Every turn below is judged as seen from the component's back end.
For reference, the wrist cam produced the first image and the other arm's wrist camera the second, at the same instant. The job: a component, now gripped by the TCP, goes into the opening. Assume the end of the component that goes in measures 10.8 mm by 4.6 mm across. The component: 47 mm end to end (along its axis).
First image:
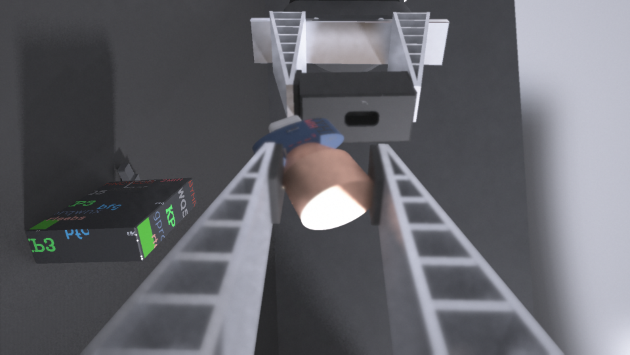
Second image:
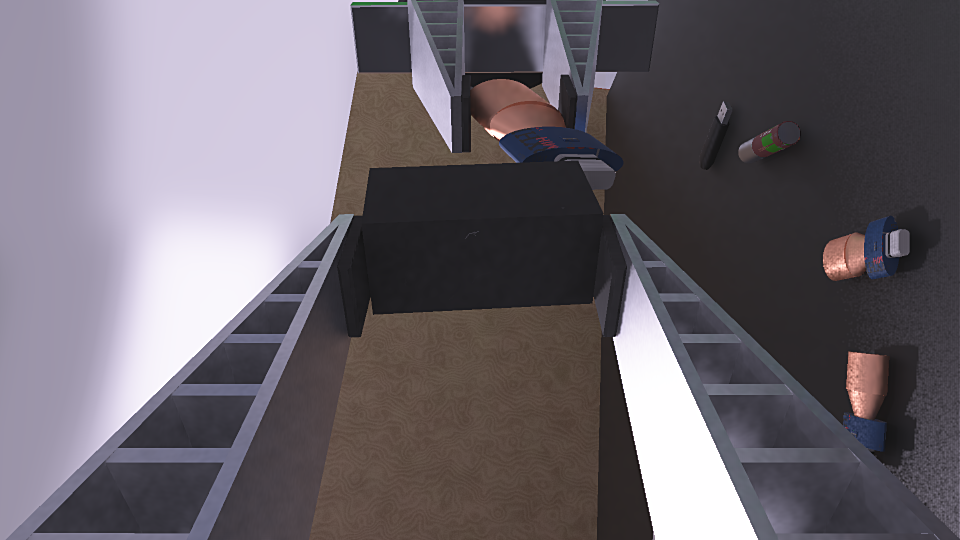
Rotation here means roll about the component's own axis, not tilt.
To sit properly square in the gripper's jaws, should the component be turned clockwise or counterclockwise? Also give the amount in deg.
clockwise, 11°
